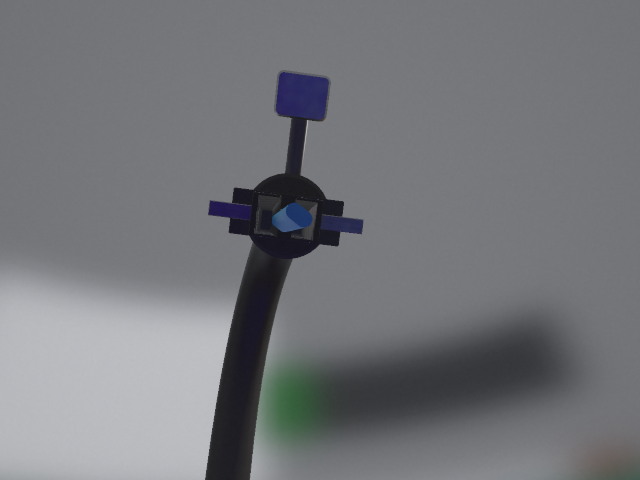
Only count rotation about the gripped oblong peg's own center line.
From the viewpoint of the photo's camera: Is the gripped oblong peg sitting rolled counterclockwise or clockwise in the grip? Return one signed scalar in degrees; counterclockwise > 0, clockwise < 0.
-31
